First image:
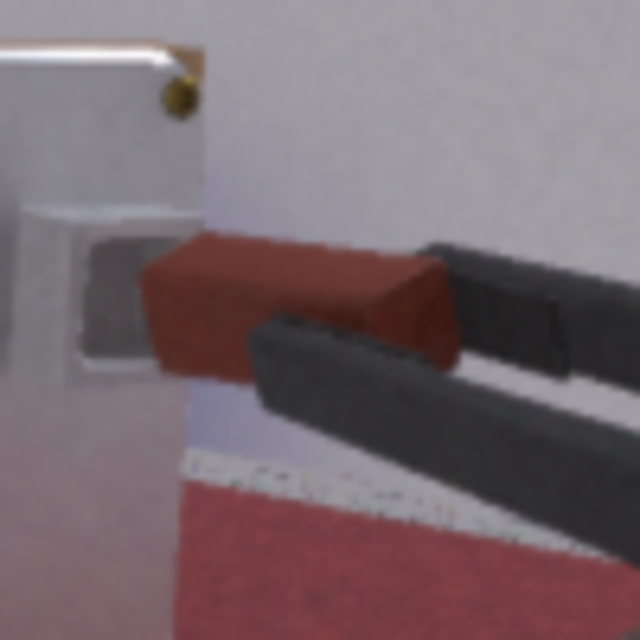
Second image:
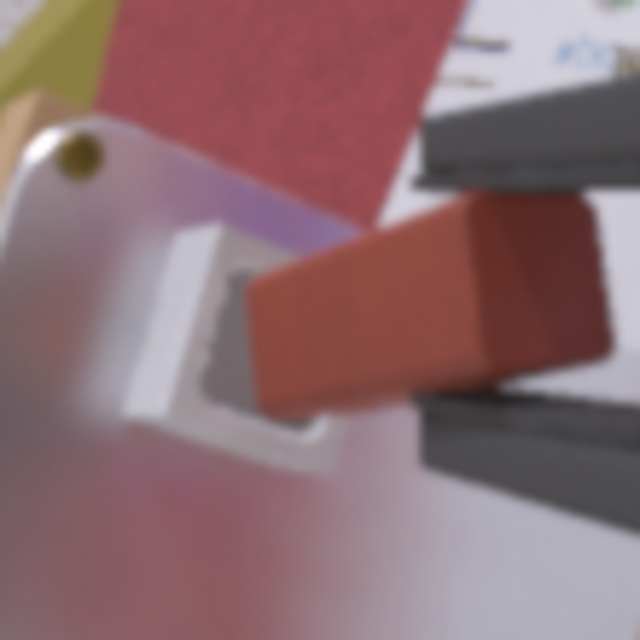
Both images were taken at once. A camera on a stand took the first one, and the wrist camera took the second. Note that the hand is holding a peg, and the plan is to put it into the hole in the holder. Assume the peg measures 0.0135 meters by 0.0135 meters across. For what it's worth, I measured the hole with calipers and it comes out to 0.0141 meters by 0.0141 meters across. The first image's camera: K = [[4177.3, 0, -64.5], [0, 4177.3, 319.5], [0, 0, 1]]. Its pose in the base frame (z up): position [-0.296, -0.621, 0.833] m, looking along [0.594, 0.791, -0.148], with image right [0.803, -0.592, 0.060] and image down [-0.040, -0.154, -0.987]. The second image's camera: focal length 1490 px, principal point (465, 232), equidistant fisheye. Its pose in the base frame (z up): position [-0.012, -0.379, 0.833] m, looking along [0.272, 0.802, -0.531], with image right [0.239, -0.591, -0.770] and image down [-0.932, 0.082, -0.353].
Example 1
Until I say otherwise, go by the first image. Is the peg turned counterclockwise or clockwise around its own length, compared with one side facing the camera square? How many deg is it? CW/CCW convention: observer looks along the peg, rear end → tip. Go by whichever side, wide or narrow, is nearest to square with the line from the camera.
counterclockwise, 29 degrees
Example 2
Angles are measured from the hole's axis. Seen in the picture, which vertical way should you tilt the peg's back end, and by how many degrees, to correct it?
Down, 4°
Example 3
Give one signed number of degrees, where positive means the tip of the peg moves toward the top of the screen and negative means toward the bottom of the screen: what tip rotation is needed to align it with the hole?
4
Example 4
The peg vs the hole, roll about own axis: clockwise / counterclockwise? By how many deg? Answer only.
counterclockwise, 21 degrees
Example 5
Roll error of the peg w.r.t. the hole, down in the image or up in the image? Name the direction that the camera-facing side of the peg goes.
down
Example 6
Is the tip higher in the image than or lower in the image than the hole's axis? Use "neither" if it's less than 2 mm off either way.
neither
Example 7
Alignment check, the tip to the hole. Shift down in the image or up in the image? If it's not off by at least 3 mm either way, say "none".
none
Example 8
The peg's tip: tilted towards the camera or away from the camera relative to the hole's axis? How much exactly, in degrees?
towards, 6 degrees
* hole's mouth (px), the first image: (134, 302)
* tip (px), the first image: (184, 302)
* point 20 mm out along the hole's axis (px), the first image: (245, 329)
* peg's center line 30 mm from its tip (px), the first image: (383, 329)
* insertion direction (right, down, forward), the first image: [-0.59, -0.15, 0.79]
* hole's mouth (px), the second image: (277, 351)
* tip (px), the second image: (312, 346)
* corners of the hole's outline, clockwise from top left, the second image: (237, 260), (353, 308), (317, 440), (197, 398)
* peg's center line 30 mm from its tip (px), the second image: (505, 289)
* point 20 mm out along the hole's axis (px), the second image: (388, 348)
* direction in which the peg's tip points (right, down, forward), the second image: [-0.58, 0.21, 0.79]
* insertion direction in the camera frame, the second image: [-0.59, 0.08, 0.80]
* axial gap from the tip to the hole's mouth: 9.2 mm
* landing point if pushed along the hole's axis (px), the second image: (265, 347)
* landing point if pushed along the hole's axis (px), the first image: (134, 290)
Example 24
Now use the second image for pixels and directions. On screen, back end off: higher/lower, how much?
Higher, 7°
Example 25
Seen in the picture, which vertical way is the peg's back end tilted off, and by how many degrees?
Up, 7°
